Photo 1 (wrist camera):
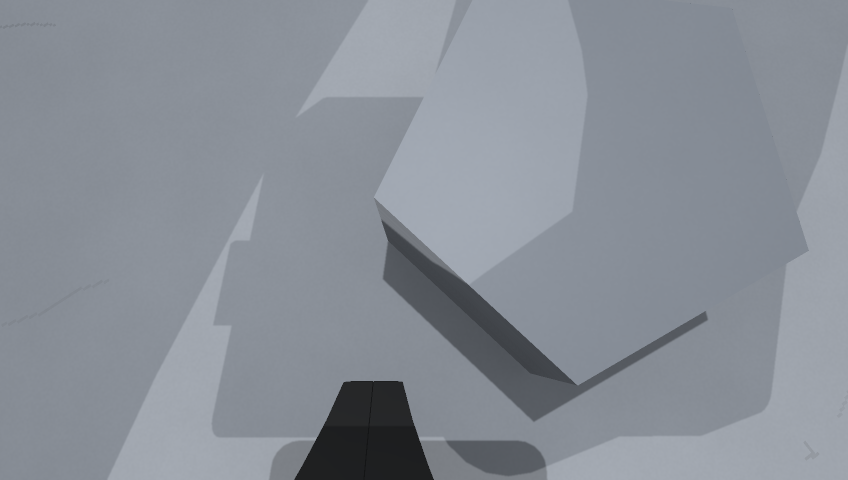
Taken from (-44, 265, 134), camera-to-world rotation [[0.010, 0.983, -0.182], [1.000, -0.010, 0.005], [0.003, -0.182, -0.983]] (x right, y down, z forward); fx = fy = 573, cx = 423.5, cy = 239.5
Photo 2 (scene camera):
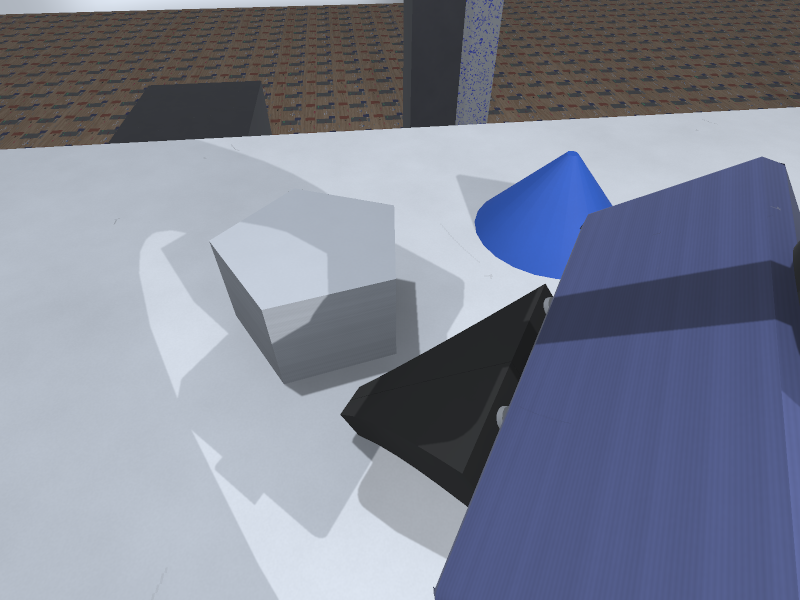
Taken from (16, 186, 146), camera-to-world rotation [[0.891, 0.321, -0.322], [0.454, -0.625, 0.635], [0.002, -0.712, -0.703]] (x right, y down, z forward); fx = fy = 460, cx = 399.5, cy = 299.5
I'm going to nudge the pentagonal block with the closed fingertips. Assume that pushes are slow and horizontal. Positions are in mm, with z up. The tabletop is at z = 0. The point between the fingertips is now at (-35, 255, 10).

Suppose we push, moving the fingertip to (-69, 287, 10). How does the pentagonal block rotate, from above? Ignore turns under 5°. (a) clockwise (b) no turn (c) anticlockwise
b
